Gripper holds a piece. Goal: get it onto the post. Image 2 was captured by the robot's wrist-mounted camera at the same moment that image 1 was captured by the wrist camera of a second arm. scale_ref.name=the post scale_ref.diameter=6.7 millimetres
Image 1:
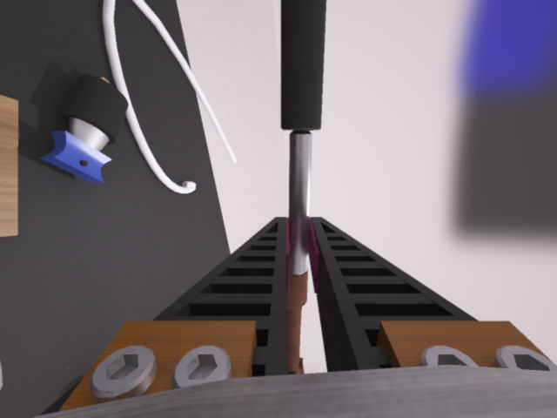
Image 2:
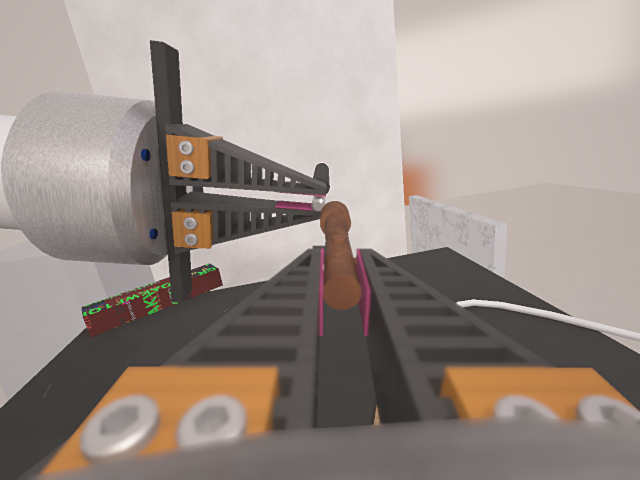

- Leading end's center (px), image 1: x=290, y=267
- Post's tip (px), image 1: x=297, y=271
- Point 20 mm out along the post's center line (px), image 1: x=296, y=319
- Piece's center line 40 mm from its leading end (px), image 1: x=289, y=352
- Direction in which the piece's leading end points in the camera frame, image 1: [0.01, -0.96, -0.29]
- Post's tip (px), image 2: x=318, y=206
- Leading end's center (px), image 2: x=334, y=214
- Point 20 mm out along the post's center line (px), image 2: x=317, y=218
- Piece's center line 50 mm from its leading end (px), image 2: x=339, y=259
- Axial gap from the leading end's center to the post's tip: 2.9 mm
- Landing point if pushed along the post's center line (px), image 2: x=334, y=212
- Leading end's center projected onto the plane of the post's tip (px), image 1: x=290, y=260
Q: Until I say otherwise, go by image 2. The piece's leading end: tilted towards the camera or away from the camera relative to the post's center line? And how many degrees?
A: 0°
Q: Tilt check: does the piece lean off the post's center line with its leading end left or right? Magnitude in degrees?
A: 0°
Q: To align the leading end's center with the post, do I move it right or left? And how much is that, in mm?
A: Left, 7.5 mm
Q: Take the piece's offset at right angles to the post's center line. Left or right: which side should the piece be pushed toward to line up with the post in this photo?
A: left
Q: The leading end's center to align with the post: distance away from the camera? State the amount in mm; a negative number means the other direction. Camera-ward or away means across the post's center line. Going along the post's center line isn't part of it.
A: -3.1
